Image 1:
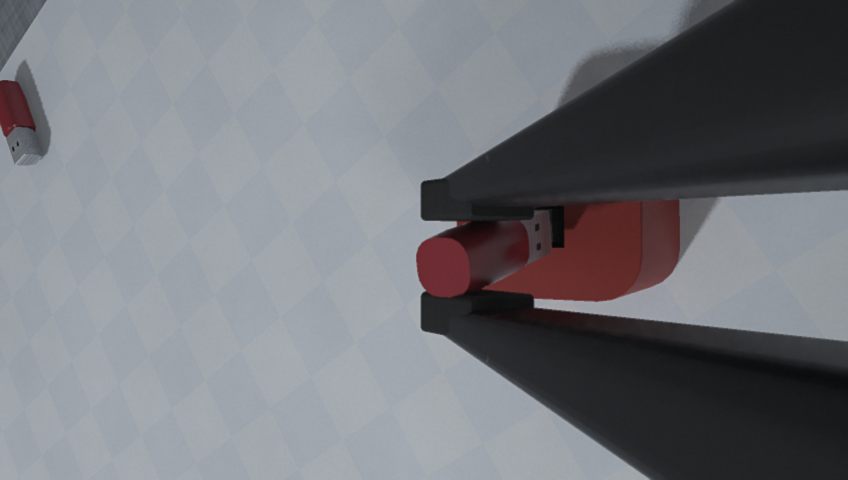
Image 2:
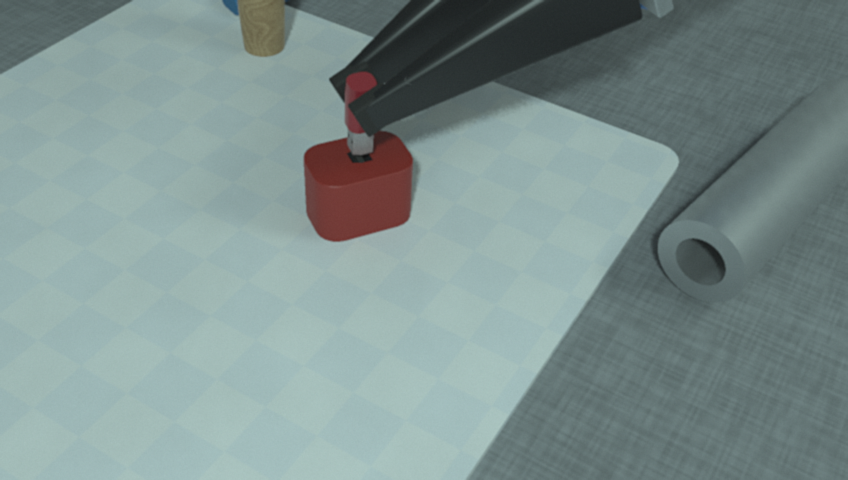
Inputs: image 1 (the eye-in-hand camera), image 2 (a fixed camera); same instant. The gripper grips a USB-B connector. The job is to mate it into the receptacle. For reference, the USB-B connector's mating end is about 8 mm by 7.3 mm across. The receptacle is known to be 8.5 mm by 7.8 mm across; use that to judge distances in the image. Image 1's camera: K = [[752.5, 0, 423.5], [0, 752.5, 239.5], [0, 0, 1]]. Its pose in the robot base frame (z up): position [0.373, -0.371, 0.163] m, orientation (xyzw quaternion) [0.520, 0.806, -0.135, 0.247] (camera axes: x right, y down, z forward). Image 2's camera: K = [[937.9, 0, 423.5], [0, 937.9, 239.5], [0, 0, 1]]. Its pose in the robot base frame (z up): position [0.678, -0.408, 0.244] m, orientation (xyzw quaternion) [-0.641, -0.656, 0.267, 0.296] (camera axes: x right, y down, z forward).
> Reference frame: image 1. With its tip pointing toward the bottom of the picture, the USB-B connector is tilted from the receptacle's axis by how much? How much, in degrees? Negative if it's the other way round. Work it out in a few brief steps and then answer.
Tip at (533, 231)
30 mm back along its center line: (449, 264)
If it were straight, that would be at (453, 237)
The difference has a component of 27.2 px toward the bottom of the picture
At about 6.41 px/mm, that's 27.2 / 6.41 = 4.2 mm
Its back end leans asin(4.2 / 30) = 8° that way, so its tip points toward the top of the picture
Answer: -8
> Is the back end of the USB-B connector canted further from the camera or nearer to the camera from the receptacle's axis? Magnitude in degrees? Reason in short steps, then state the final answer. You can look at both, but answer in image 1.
Tip at (533, 231)
30 mm back along its center line: (449, 264)
If it were straight, that would be at (453, 237)
The difference has a component of 6.4 px further from the camera
At about 5.52 px/mm, that's 6.4 / 5.52 = 1.2 mm
Its back end leans asin(1.2 / 30) = 2° that way, so its tip points nearer to the camera
Answer: 2° further
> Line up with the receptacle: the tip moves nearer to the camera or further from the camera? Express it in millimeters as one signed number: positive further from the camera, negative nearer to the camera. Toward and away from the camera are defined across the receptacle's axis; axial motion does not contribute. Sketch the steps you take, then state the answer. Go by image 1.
Image 1: tip at (533, 231), receptacle at (545, 225)
Image 2: tip at (359, 147), receptacle at (359, 155)
Let g be the gap along the axis, d the offset away from image 1's camera, and s the offset downward in image 1
s ≈ 0.9 mm
In image 1 it looks 2.3 mm out along the axis: 0.4 g + 0.92 d - 0.01 s = 2.3
In image 2 it looks 3.1 mm out along the axis: 0.79 g - 0.26 d - 0.56 s = 3.1
Solving: g = 4.7 mm, d = 0.5 mm
Answer: -0.5
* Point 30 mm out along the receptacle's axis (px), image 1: (469, 230)
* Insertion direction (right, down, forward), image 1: [0.54, -0.04, 0.84]
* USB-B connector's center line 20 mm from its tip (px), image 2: (360, 107)
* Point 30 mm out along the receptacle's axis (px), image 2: (359, 88)
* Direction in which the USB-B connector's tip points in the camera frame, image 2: [-0.08, 0.62, 0.78]
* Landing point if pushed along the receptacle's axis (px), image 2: (359, 157)
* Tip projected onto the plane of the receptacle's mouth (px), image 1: (543, 230)
